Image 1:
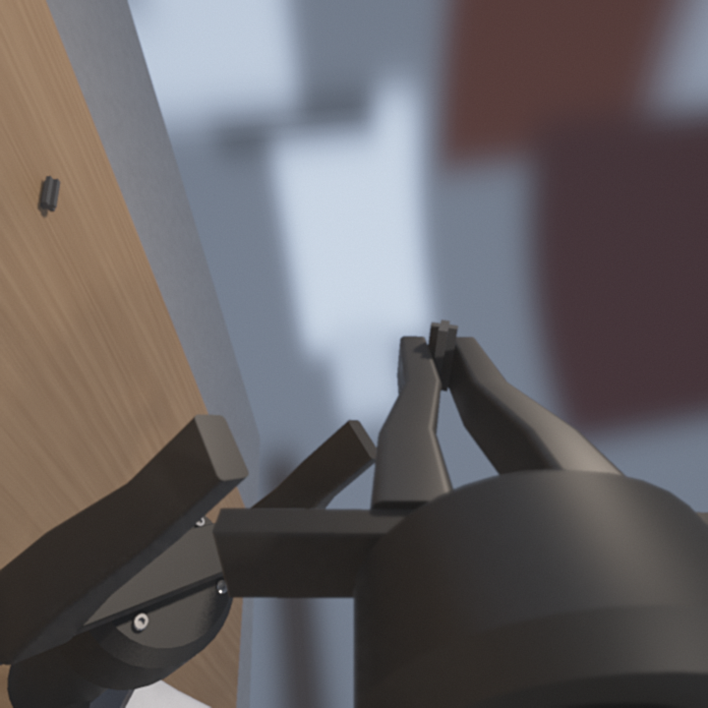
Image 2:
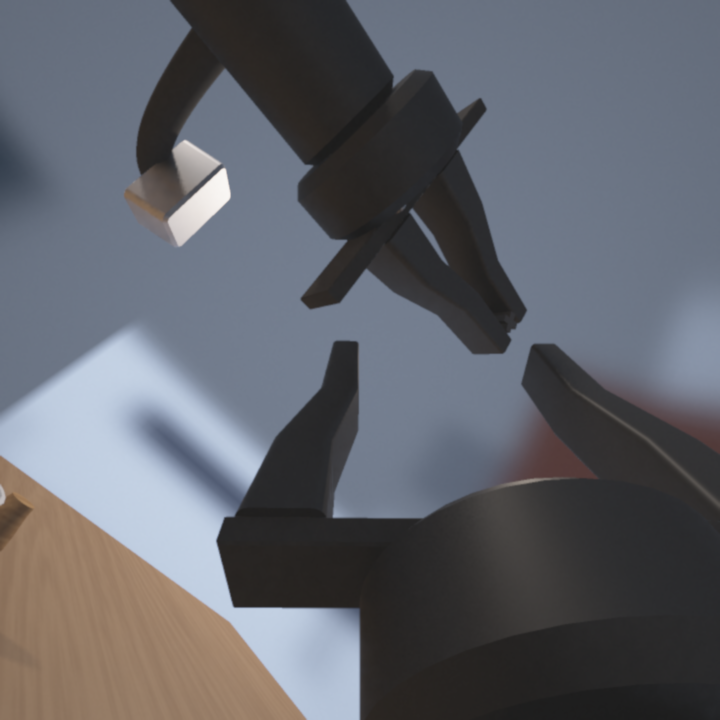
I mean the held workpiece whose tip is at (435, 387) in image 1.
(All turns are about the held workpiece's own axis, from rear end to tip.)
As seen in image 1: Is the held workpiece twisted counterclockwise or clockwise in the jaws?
Clockwise

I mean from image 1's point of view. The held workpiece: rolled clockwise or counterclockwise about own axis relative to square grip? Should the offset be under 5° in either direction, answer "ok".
Clockwise

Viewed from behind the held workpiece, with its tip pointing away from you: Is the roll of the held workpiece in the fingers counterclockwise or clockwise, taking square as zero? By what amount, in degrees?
Clockwise, 17°

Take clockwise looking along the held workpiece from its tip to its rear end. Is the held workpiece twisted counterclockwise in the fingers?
Yes
